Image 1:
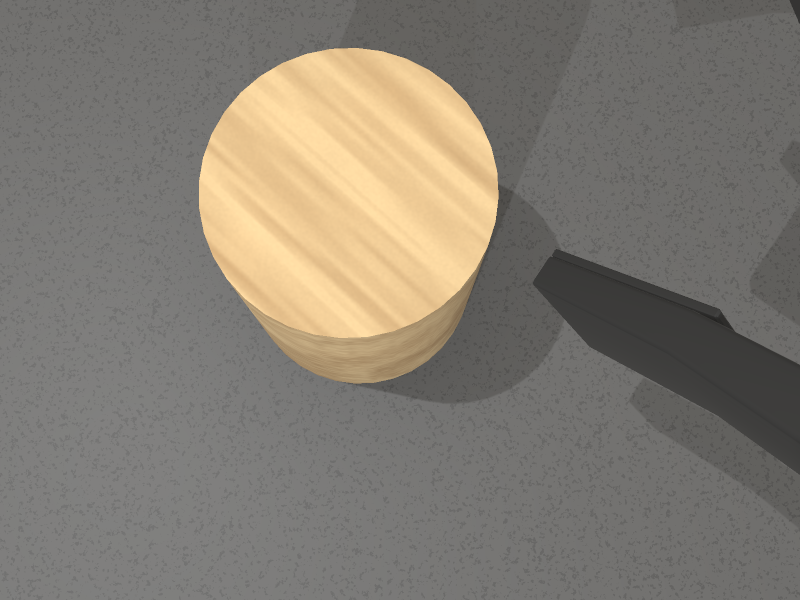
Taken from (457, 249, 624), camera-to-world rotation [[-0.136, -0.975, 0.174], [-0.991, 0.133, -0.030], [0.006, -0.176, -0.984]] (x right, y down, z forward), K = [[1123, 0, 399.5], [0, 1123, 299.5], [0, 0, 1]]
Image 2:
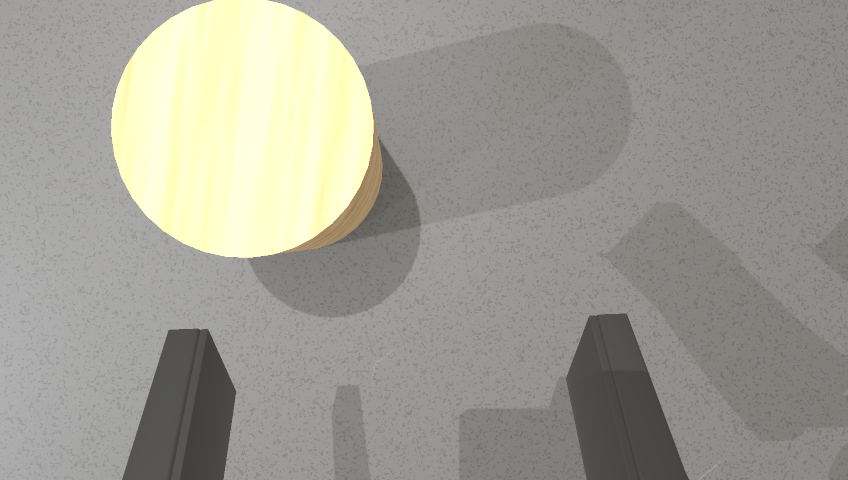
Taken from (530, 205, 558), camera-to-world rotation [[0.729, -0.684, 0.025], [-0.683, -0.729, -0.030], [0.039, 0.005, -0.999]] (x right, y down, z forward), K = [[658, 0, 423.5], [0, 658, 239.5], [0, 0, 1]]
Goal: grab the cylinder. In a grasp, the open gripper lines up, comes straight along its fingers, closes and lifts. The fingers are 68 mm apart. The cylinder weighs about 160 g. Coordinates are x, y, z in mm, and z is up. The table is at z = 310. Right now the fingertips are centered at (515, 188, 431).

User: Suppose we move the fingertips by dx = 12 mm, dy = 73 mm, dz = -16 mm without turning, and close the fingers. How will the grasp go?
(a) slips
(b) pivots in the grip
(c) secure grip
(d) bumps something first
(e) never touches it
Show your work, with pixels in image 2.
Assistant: Open fingertips: (46, 61) and (367, 55)
Their height above the table: 105 mm
Way in: clear.
Between the pads: nothing. They close 9 mm to the side of it.
Answer: e

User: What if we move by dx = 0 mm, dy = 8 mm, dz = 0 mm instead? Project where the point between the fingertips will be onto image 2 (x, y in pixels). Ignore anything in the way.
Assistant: (375, 326)

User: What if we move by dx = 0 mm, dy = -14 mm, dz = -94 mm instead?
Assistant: (429, 335)

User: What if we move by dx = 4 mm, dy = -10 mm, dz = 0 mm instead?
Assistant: (453, 376)

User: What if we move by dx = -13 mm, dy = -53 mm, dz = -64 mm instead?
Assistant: (491, 478)

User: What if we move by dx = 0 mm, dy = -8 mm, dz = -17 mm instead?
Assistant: (427, 368)

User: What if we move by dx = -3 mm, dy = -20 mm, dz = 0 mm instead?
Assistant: (463, 439)

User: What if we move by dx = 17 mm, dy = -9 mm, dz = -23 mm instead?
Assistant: (482, 313)

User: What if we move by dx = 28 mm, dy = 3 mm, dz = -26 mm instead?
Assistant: (479, 244)
